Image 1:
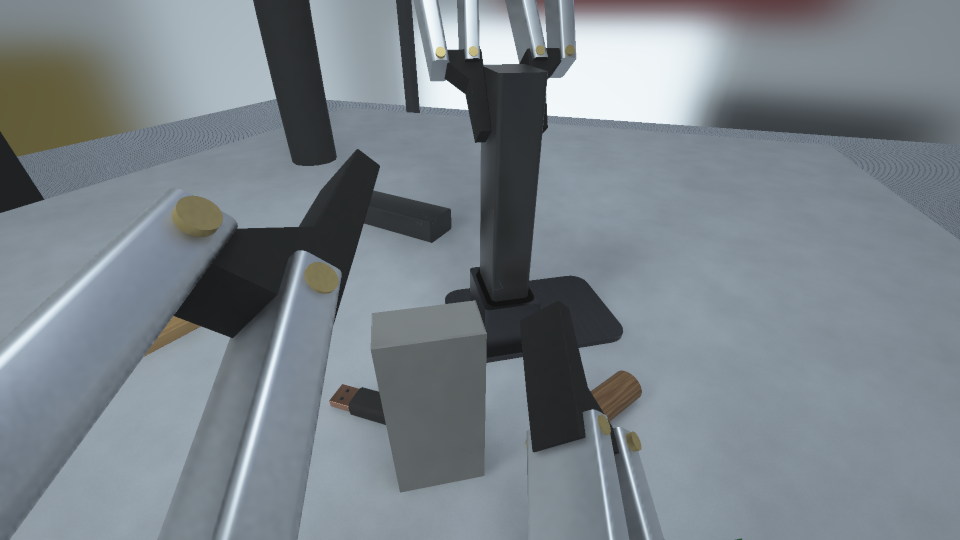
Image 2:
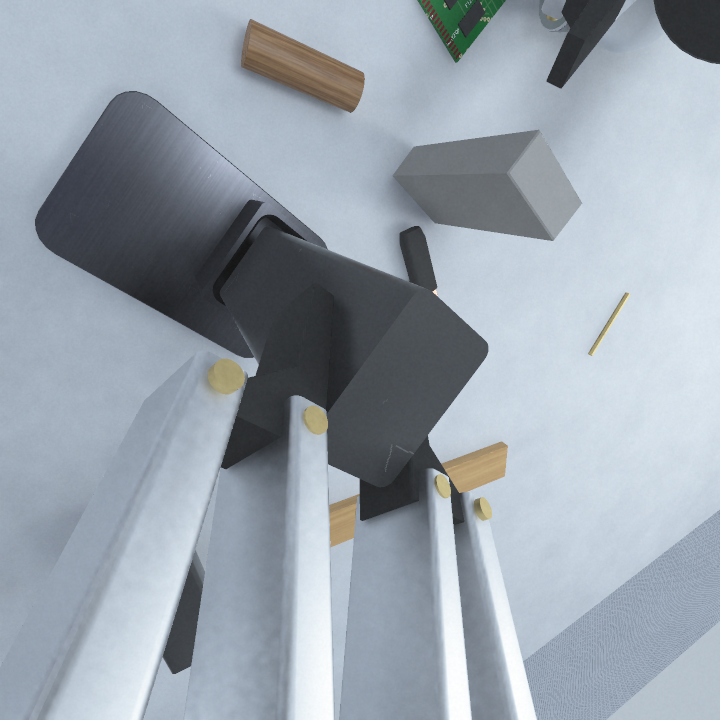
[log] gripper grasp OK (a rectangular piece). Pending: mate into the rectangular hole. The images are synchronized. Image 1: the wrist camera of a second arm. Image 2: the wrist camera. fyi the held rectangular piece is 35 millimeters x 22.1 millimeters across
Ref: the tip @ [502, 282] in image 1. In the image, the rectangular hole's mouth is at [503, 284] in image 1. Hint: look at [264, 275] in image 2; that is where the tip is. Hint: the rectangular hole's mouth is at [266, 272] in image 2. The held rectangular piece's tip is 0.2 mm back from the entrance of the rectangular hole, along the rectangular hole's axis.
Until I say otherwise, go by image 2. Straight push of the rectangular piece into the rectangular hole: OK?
Yes. It's lined up and straight, so guide it straight in.
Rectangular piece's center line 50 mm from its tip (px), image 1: [506, 207]
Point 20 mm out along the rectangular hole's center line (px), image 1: [504, 256]
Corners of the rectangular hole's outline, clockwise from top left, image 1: [474, 269], [514, 265], [535, 300], [489, 306]
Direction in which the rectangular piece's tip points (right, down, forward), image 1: [0.00, 0.83, 0.56]
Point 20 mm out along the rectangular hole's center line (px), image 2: [277, 282]
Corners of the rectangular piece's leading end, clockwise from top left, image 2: [266, 223], [308, 256], [261, 323], [216, 294]
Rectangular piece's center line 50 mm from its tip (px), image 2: [298, 304]
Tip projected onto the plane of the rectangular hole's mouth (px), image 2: [264, 275]
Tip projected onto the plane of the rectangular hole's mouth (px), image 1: [502, 283]
